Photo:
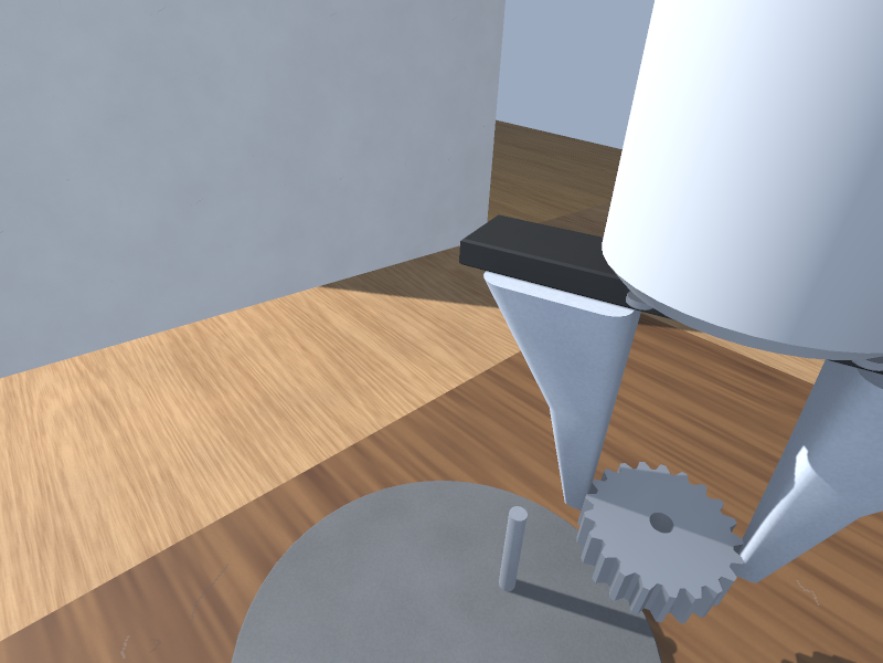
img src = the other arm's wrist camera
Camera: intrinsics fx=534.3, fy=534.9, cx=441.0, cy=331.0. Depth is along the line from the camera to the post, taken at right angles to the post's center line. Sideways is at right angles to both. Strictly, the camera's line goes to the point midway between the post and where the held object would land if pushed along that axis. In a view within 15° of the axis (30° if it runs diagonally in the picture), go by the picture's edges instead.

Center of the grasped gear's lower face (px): x=649, y=548
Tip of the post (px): x=518, y=513
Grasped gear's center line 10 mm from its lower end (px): x=659, y=526
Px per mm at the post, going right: 3.6
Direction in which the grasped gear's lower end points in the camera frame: [-0.02, 0.79, 0.61]
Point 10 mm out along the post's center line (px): x=522, y=488
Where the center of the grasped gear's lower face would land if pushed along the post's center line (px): x=643, y=564
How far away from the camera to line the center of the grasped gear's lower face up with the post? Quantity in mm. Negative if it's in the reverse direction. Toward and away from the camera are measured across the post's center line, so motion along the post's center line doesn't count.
2
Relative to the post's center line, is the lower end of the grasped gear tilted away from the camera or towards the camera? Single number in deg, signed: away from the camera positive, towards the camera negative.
6
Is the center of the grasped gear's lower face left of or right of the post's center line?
Right
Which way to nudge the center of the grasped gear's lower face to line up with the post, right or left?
Left
